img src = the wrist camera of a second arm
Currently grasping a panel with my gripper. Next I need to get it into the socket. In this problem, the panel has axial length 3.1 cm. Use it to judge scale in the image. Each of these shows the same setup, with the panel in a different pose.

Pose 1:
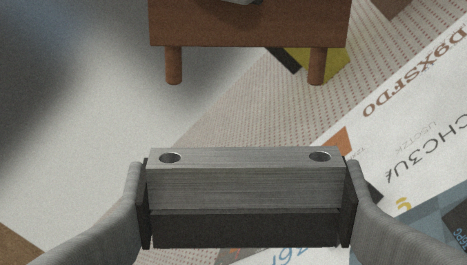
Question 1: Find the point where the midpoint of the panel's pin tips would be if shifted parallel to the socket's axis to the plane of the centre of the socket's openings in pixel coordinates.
(244, 128)
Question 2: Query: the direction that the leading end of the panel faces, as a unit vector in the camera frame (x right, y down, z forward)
[-0.02, 0.87, 0.49]

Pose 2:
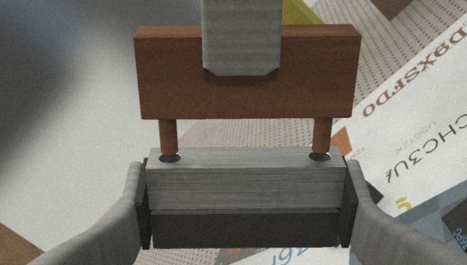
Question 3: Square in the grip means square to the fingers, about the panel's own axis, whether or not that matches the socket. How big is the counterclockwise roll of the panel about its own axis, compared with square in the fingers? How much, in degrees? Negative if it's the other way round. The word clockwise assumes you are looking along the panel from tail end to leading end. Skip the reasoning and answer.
0
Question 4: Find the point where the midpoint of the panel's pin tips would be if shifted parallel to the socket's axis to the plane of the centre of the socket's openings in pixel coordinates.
(244, 156)
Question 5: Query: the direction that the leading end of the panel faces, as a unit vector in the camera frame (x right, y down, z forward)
[0.01, 0.87, 0.50]

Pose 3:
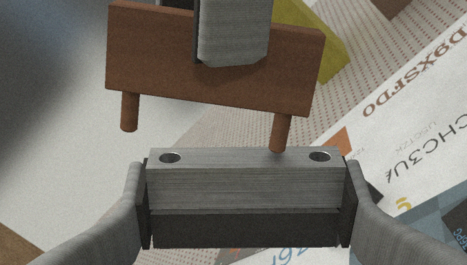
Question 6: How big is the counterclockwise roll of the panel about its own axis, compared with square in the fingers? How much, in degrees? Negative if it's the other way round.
-29
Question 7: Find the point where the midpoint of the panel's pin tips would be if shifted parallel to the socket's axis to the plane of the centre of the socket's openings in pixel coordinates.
(203, 152)
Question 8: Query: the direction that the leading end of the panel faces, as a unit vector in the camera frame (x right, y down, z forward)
[-0.14, 0.91, 0.40]

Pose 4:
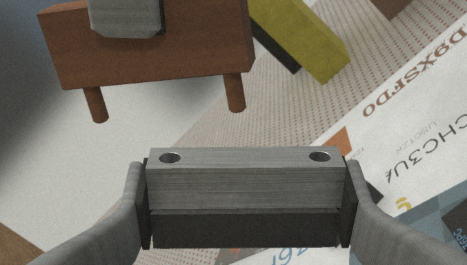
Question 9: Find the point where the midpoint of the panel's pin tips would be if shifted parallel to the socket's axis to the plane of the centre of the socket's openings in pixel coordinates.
(169, 142)
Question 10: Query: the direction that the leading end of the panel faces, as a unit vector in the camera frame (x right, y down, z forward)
[0.17, 0.86, 0.48]

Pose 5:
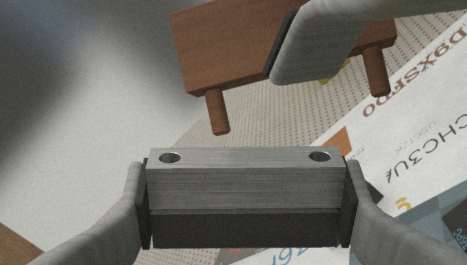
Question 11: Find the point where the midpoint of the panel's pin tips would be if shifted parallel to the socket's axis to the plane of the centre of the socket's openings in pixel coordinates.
(295, 163)
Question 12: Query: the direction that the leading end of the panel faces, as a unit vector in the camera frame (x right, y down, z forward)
[0.21, 0.98, -0.03]

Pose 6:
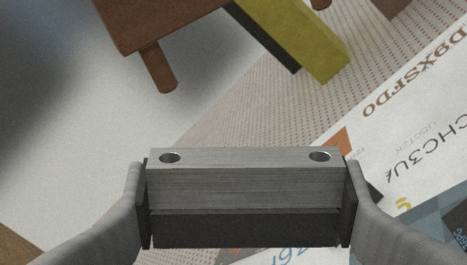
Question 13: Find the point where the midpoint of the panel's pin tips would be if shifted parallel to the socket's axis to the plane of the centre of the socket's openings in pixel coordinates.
(246, 168)
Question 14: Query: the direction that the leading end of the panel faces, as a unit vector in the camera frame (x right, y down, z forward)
[0.39, 0.80, 0.46]
